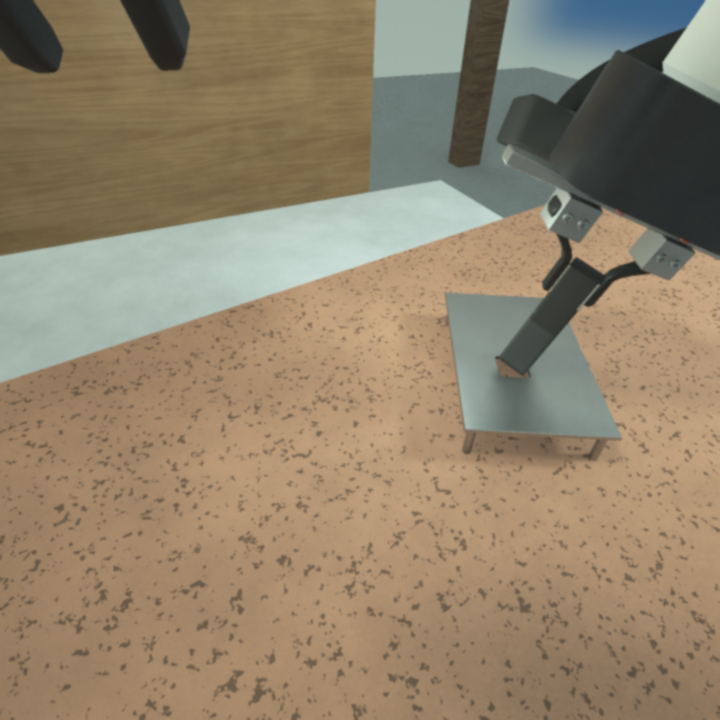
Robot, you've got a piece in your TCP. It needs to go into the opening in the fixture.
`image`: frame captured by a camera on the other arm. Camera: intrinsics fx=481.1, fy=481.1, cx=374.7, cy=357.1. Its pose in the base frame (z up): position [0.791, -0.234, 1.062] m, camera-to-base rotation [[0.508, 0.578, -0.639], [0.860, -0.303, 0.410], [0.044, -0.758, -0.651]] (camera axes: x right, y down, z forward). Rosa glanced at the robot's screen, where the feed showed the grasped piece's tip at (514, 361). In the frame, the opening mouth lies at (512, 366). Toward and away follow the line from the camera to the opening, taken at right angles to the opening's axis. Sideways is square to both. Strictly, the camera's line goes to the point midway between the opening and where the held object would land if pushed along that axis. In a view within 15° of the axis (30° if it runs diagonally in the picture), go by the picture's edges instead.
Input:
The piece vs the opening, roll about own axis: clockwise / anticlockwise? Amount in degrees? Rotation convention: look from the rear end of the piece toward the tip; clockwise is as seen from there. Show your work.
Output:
Across its tip, its midline runs from (502, 352) to (527, 370)
Matched to the opening, that would run from (501, 356) to (527, 365)
So it's rolled about 31° clockwise
So: Clockwise, 31 degrees
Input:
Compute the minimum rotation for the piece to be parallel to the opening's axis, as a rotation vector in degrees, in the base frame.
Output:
[16, -11, 0]
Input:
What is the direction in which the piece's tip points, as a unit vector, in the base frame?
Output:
[-0.19, -0.27, -0.94]
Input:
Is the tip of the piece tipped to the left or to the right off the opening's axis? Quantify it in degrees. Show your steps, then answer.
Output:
Tip at (514, 361)
50 mm back along its center line: (567, 295)
If it were straight, that would be at (537, 288)
The difference has a component of 31.7 px to the right
At about 2.03 px/mm, that's 31.7 / 2.03 = 15.6 mm
Its rear end leans asin(15.6 / 50) = 18° that way, so its tip points to the left
So: Left, 18 degrees
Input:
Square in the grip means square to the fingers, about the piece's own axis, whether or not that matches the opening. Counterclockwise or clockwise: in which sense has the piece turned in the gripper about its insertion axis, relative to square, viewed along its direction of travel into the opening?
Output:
Clockwise
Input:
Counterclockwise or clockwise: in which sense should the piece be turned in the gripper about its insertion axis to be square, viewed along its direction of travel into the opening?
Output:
Counterclockwise
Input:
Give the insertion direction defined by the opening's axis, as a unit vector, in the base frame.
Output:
[0.00, 0.00, -1.00]
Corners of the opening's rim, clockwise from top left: (494, 355), (525, 357), (531, 378), (499, 376)
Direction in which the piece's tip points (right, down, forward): [-0.37, 0.69, 0.62]
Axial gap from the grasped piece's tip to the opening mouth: 4.2 mm
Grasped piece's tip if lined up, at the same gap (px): (514, 361)
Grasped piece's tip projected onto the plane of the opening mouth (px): (513, 366)
